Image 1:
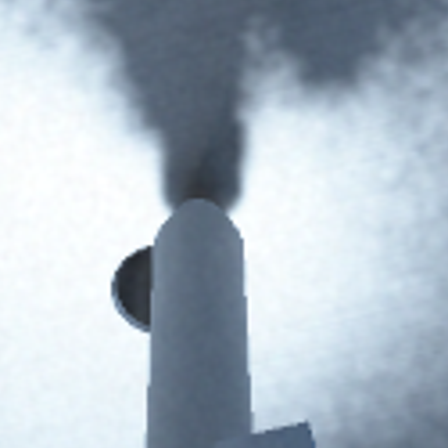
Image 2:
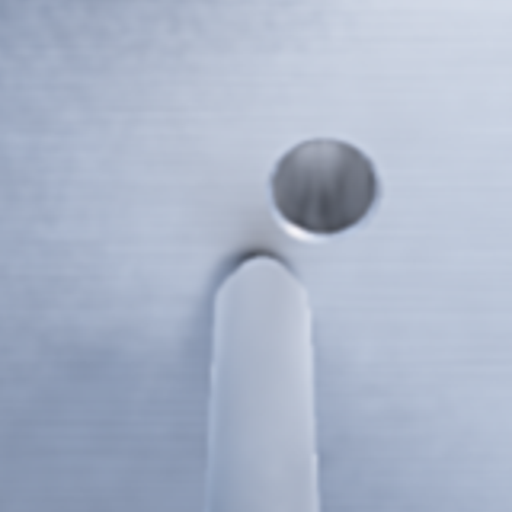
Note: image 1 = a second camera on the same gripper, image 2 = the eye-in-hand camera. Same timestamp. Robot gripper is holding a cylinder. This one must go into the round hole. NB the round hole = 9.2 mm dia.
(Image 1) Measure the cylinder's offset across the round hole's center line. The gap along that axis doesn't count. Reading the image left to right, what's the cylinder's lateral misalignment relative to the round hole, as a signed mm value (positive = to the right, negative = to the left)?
+3.1 mm

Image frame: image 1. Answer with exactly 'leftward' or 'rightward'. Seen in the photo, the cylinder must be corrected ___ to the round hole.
leftward

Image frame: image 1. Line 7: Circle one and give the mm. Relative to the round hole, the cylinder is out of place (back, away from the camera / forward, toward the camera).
Forward, toward the camera, 8.9 mm

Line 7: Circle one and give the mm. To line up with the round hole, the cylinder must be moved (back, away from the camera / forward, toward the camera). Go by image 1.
Back, away from the camera, 8.9 mm
